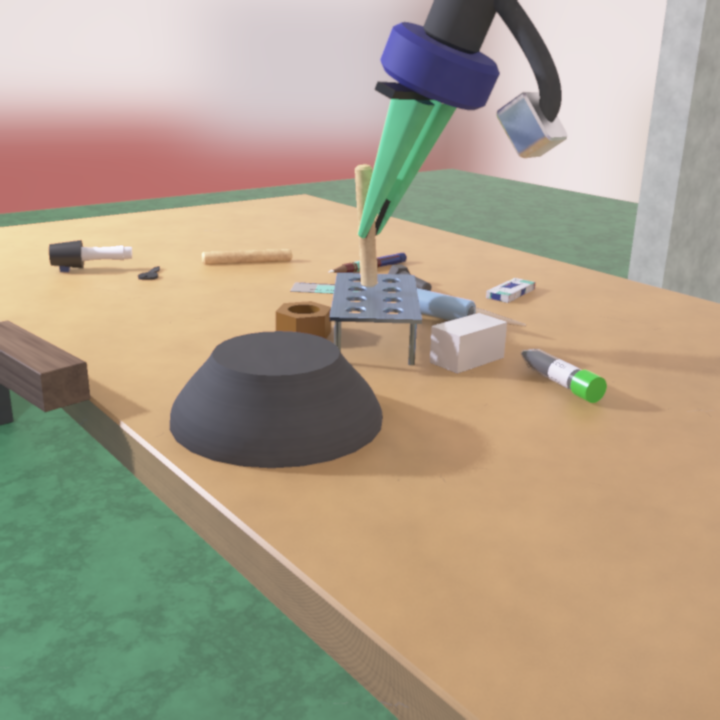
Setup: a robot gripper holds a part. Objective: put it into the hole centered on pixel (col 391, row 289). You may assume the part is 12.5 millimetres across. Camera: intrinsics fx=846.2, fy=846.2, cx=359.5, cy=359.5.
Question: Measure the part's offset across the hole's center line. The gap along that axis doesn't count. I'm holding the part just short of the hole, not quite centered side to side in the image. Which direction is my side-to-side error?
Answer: Leftward.
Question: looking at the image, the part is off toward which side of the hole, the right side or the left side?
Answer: the left side
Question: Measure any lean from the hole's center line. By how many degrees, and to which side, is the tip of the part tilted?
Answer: 4° to the right
